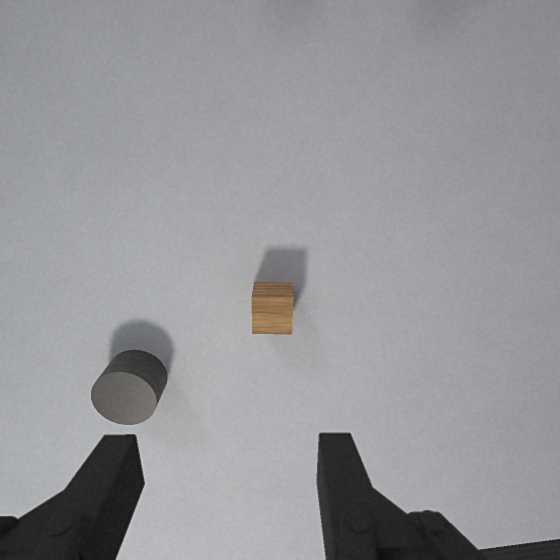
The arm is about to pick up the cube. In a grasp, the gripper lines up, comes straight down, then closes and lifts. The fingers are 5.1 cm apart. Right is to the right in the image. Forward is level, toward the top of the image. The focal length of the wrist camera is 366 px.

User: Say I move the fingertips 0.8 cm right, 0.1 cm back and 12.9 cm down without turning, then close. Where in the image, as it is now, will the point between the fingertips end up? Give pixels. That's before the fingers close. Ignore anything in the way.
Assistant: [267, 291]

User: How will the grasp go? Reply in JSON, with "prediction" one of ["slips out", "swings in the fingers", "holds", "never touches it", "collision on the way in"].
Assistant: {"prediction": "holds"}

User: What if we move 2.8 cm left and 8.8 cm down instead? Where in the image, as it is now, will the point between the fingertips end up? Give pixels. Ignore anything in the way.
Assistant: [194, 319]

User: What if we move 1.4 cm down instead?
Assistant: [234, 424]
